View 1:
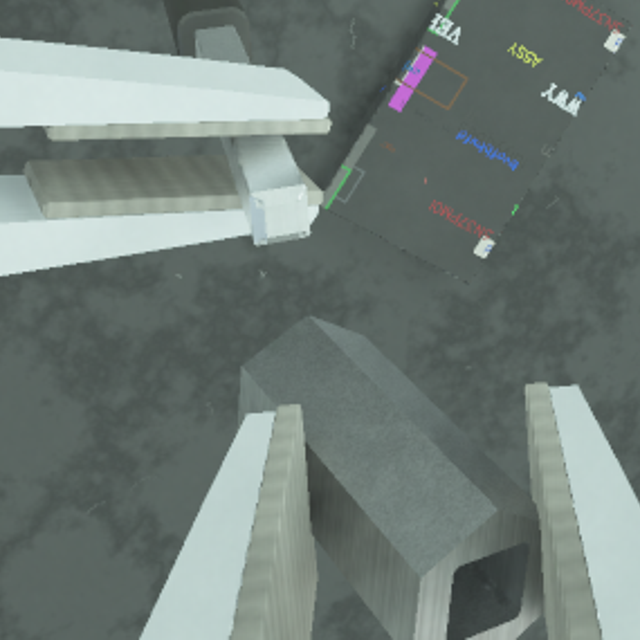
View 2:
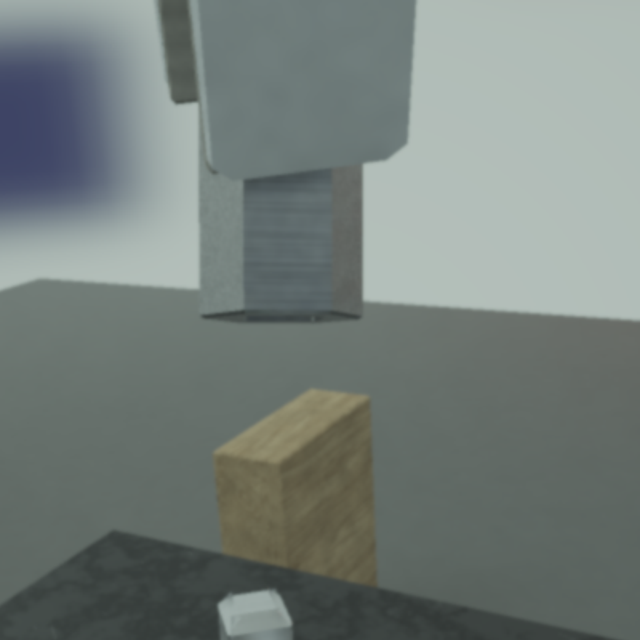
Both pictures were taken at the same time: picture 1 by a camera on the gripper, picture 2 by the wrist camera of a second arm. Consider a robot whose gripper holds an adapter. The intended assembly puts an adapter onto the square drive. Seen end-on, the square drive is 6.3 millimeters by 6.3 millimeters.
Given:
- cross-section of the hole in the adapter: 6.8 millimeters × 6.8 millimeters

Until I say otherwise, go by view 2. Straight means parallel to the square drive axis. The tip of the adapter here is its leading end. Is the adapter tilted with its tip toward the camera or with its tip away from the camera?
It's tilted 18° with its tip toward the camera.
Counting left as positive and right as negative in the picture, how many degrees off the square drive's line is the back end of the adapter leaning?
-2°
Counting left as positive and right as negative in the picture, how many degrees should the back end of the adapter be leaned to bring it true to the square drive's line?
2°
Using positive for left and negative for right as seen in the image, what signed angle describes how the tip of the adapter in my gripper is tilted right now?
2°
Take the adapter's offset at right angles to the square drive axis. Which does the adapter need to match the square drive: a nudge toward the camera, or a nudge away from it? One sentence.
It needs a nudge away from the camera.
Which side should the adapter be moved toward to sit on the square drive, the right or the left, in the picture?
left
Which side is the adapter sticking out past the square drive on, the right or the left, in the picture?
right
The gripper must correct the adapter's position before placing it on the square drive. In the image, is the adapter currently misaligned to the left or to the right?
To the right
